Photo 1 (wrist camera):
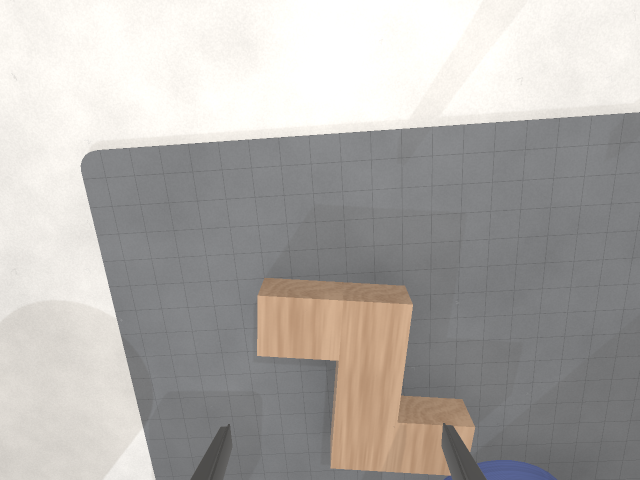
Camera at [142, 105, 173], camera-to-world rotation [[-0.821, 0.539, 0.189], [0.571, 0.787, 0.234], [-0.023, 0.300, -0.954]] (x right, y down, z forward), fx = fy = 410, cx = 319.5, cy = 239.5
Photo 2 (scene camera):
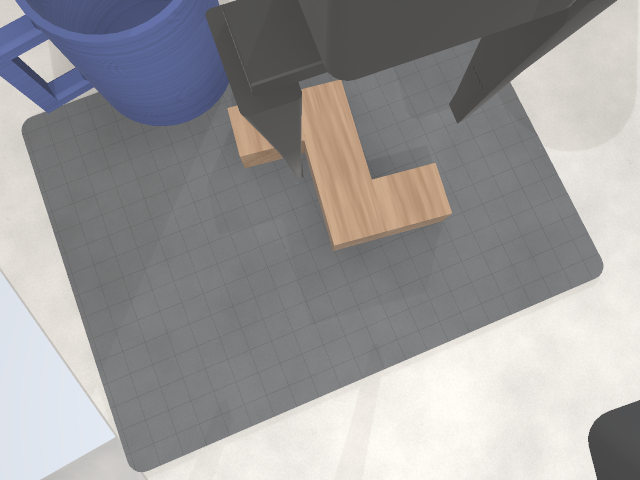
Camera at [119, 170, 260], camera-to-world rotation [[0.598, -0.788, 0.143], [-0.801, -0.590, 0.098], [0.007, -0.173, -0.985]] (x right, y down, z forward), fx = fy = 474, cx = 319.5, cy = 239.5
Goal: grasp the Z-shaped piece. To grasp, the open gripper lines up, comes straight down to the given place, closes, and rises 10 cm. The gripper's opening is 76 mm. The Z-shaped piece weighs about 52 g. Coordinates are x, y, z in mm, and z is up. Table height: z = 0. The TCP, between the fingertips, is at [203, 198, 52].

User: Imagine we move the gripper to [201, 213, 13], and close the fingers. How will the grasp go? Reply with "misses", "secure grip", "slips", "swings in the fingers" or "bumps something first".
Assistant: secure grip

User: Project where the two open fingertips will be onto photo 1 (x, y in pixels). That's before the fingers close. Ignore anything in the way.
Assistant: [274, 391] and [439, 390]

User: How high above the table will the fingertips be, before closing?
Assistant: 13 mm

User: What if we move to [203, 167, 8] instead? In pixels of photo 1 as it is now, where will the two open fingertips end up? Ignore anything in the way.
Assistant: [211, 313] and [380, 311]

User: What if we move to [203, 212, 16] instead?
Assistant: [268, 396] and [436, 395]

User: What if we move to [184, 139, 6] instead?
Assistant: [203, 241] and [381, 238]

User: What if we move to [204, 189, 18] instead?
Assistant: [235, 362] and [408, 360]

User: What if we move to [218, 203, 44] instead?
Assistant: [214, 446] and [408, 445]

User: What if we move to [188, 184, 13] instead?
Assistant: [257, 332] and [430, 329]

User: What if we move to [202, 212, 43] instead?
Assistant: [262, 441] and [457, 440]
